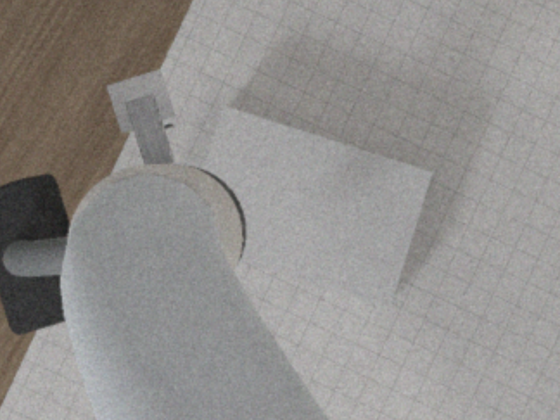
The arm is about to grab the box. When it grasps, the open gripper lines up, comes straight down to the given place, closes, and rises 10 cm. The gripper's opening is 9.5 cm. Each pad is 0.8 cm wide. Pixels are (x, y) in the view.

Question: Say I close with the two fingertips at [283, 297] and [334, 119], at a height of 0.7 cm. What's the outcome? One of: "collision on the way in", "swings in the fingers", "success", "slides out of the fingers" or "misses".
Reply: success
